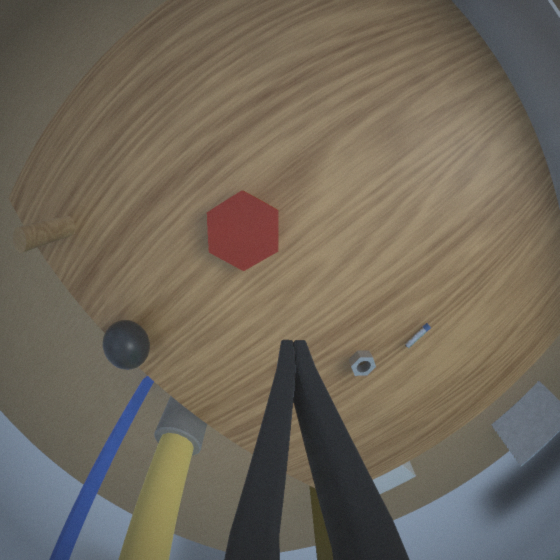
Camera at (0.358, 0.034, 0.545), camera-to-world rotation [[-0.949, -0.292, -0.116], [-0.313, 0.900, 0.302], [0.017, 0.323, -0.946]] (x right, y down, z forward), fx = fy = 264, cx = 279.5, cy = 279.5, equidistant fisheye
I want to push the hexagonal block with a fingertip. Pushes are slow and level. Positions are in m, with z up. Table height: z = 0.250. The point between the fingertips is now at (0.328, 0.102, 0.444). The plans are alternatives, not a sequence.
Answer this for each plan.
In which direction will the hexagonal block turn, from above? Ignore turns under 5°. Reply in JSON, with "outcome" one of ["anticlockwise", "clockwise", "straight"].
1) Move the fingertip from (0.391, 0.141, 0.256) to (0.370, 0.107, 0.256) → {"outcome": "anticlockwise"}
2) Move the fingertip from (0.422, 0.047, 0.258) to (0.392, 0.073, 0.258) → {"outcome": "straight"}
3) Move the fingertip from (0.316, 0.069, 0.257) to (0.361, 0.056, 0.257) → {"outcome": "anticlockwise"}
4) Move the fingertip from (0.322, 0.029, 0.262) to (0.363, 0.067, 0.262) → {"outcome": "straight"}
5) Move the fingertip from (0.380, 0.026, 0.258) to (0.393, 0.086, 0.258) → {"outcome": "anticlockwise"}
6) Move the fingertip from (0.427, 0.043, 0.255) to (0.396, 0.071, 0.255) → {"outcome": "straight"}
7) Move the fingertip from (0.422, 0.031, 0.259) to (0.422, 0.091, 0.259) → {"outcome": "anticlockwise"}
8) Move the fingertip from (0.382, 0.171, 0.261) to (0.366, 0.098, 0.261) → {"outcome": "anticlockwise"}
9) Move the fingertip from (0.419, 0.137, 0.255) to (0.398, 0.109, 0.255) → {"outcome": "straight"}
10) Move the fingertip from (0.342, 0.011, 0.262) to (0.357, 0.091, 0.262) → {"outcome": "clockwise"}
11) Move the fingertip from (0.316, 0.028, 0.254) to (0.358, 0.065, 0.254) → {"outcome": "straight"}
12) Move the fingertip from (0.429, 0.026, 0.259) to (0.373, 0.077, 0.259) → {"outcome": "clockwise"}
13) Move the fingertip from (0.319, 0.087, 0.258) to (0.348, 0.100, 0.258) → {"outcome": "clockwise"}
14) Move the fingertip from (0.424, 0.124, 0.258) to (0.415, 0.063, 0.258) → {"outcome": "clockwise"}
